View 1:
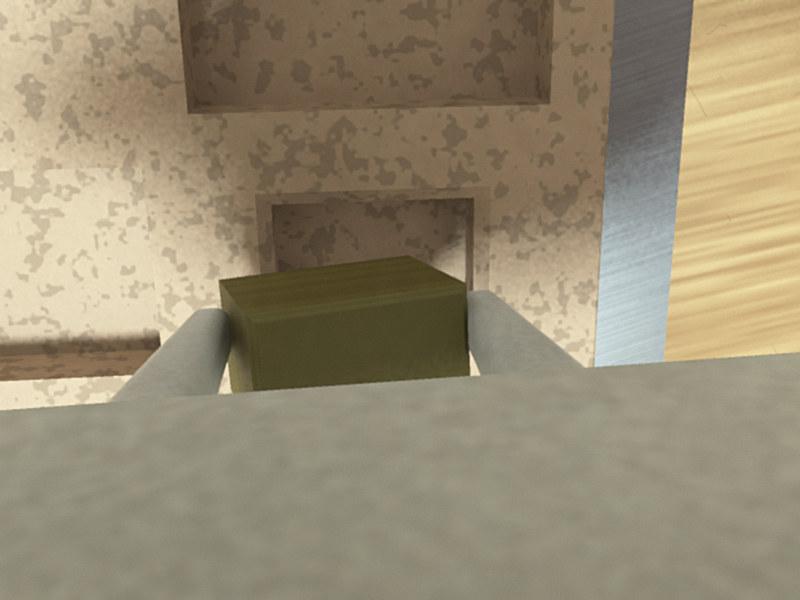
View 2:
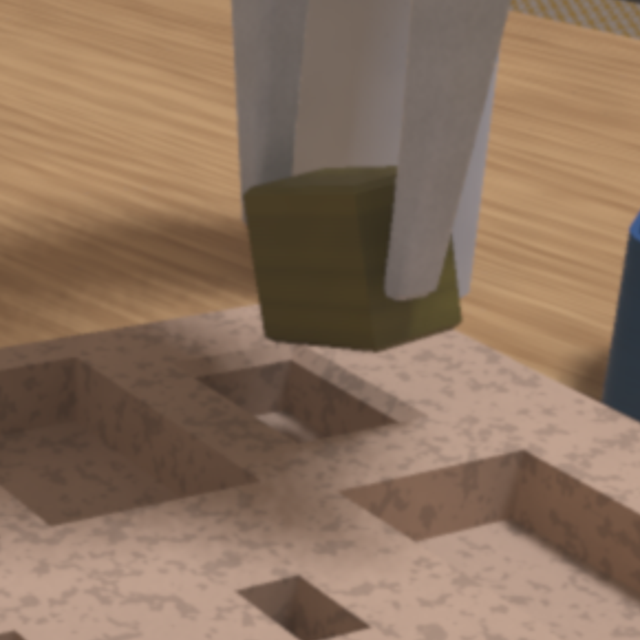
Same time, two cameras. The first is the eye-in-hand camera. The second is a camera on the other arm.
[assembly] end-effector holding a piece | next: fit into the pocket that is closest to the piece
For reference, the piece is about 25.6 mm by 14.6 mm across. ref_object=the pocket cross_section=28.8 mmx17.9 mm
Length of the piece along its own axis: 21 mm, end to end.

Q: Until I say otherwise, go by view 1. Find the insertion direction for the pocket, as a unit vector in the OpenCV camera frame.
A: [-0.08, -0.32, 0.94]

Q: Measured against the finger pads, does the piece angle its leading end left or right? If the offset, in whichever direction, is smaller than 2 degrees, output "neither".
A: Left

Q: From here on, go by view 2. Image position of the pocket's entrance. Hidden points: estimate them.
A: (296, 389)

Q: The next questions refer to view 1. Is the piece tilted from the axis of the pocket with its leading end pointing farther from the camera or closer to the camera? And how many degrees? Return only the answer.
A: 5 degrees farther

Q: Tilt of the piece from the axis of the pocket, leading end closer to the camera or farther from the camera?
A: Farther

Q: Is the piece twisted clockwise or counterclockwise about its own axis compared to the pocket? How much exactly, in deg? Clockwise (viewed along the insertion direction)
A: 2 degrees counterclockwise

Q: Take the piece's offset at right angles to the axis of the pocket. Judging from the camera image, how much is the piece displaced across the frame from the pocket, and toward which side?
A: 8 mm toward the left

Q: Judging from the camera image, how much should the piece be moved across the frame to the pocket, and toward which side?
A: 8 mm toward the right

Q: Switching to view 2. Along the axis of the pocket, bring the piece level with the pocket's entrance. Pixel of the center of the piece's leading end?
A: (355, 403)

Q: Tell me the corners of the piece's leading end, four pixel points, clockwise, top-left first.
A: (274, 342), (347, 321), (453, 329), (377, 353)

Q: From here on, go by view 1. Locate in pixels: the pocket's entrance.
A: (375, 265)

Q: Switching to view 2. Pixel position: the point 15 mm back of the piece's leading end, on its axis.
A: (346, 225)

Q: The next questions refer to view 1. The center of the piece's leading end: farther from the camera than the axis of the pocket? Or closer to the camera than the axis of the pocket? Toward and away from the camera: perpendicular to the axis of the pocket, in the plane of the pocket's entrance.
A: Farther

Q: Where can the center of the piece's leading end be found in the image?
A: (319, 319)

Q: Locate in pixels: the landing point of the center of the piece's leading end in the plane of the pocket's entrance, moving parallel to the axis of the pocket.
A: (319, 296)

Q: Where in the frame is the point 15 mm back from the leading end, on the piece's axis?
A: (350, 348)

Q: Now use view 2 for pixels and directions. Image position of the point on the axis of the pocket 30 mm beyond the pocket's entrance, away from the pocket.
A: (313, 176)

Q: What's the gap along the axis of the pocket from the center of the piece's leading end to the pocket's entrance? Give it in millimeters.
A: 10 mm

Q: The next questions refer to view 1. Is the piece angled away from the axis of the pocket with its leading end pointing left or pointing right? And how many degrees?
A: 15 degrees left

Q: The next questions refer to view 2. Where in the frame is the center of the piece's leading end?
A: (361, 336)

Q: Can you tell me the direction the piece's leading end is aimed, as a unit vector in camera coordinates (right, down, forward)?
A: [0.18, 0.92, 0.35]
